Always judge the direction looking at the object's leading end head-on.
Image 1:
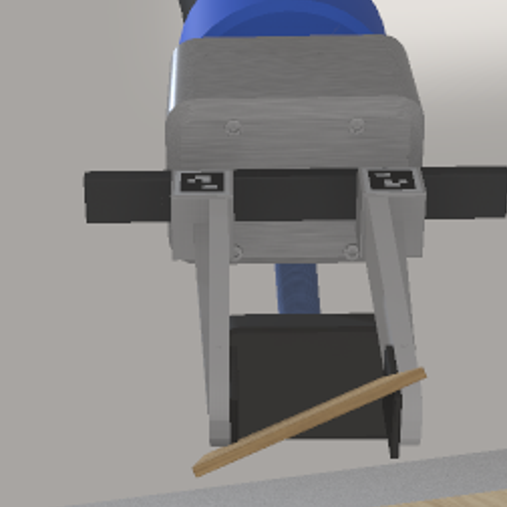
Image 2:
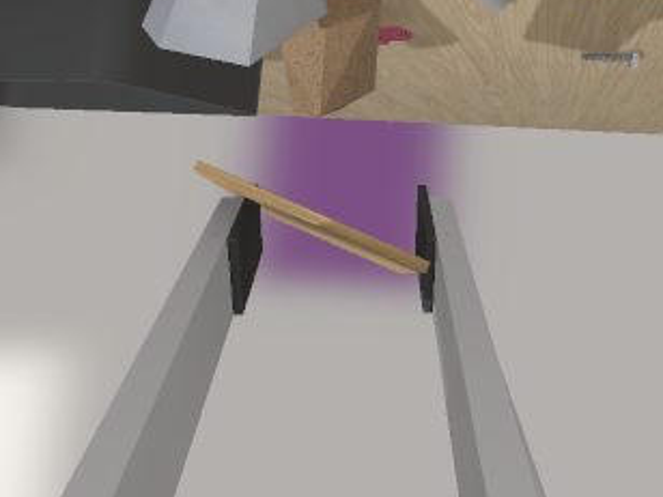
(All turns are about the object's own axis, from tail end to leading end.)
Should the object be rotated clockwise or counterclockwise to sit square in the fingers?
clockwise
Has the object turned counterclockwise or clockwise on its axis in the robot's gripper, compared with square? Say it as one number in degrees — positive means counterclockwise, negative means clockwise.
23
